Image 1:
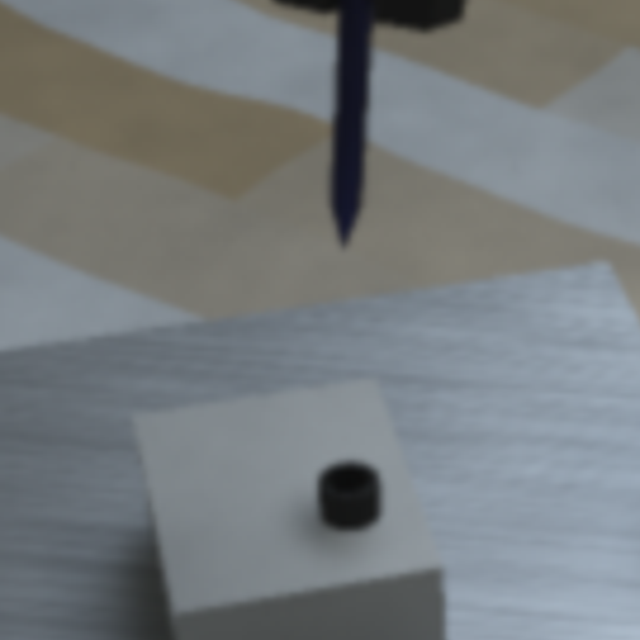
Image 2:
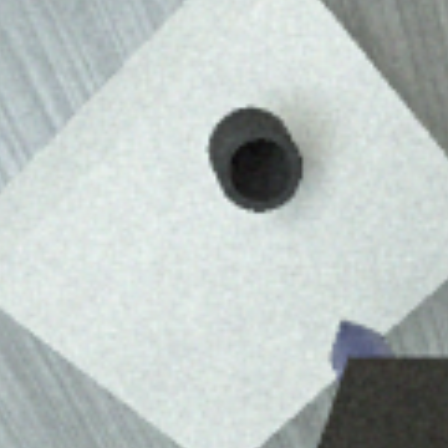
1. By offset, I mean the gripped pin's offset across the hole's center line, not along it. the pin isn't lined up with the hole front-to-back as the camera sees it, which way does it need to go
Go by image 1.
back, away from the camera
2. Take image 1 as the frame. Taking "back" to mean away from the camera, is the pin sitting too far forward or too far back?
too far forward
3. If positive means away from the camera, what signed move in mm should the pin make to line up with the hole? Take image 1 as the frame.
+1.2 mm
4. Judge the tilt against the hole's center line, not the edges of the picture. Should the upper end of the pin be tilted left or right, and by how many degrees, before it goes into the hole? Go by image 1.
Left, 6 degrees
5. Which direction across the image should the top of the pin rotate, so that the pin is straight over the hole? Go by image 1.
Left
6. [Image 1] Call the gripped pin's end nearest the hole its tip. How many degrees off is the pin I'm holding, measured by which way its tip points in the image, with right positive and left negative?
-6°
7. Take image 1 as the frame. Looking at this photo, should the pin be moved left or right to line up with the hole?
It should be moved left.
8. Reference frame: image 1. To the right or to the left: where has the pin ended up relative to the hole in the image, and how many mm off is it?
To the right, 2.2 mm
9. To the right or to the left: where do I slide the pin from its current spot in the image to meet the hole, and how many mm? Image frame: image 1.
To the left, 2.2 mm
